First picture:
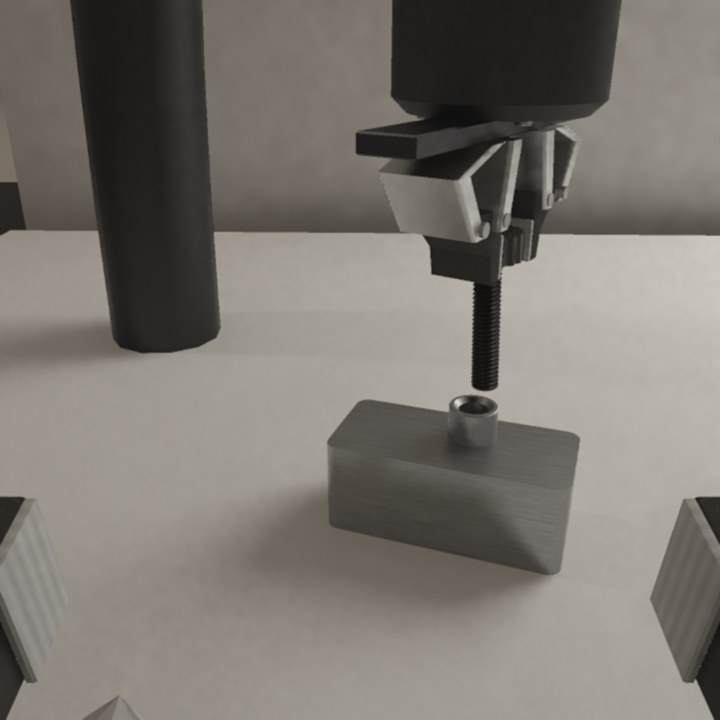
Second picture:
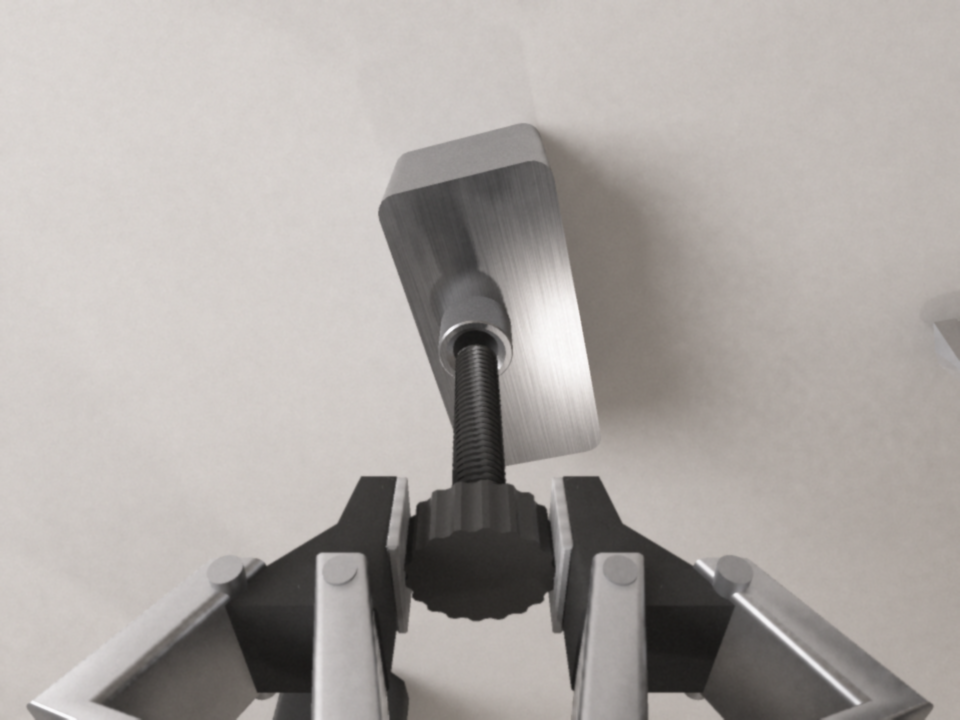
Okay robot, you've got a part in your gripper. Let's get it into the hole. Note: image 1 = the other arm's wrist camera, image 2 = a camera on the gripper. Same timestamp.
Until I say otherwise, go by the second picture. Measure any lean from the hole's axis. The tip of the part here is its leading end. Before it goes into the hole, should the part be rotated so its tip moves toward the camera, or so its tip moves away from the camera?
It should be rotated so its tip moves away from the camera.
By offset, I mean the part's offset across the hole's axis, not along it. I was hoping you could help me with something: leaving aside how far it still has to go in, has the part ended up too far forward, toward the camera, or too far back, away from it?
forward
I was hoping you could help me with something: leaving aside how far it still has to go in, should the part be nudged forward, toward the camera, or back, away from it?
back
